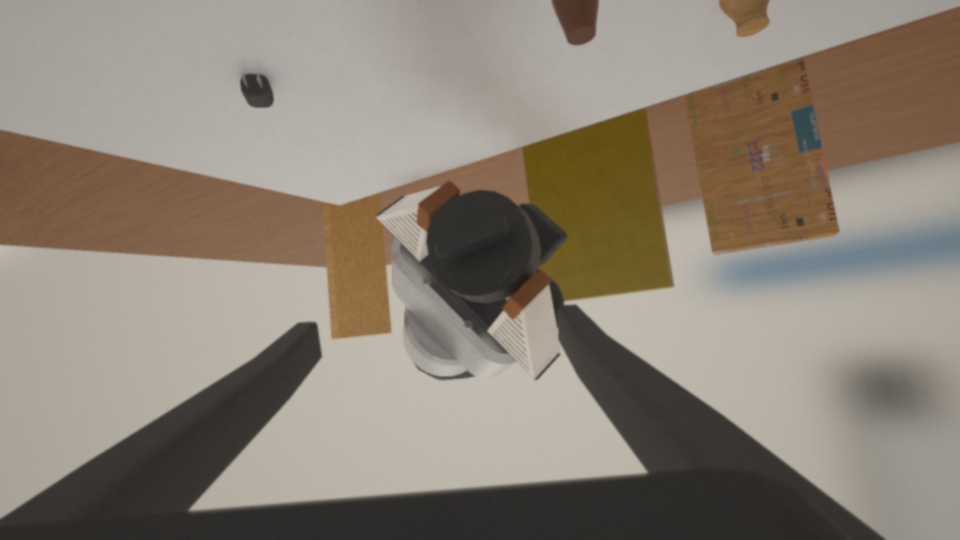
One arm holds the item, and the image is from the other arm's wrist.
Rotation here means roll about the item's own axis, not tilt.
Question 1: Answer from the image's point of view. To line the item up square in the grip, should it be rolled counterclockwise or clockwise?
counterclockwise
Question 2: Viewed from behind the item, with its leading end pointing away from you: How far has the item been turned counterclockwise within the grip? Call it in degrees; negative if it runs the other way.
25
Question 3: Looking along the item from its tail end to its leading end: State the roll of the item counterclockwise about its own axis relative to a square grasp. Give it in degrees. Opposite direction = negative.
25
